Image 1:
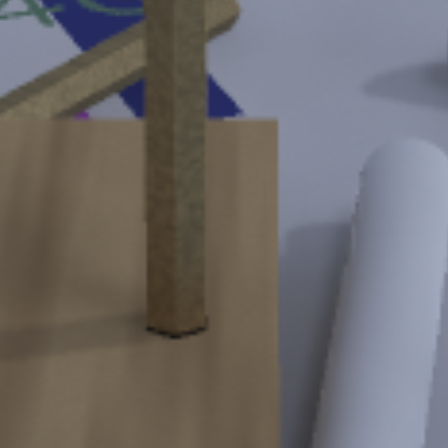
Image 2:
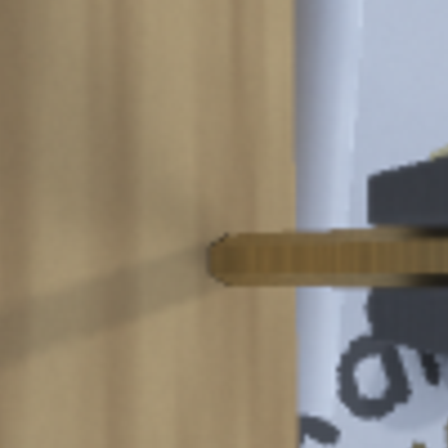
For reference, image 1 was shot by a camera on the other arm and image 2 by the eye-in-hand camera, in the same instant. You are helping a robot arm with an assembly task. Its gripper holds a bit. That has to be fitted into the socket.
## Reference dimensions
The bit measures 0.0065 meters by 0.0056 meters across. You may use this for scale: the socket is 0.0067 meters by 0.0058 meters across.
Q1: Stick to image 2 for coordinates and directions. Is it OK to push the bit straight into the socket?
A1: Yes. It's lined up and straight, so guide it straight in.
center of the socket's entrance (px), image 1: [176, 323]
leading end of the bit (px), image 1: [176, 321]
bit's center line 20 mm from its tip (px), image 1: [175, 133]
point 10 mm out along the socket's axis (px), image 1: [175, 230]
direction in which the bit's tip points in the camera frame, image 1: [0.05, 0.87, 0.50]
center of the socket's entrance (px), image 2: [228, 260]
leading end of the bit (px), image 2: [229, 260]
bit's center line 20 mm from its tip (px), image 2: [319, 258]
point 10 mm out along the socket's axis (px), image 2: [271, 259]
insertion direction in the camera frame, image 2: [-0.63, 0.00, 0.77]
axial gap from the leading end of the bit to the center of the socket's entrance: 0.2 mm
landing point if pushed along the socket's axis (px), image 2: [228, 260]
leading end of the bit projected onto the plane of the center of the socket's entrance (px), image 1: [176, 323]
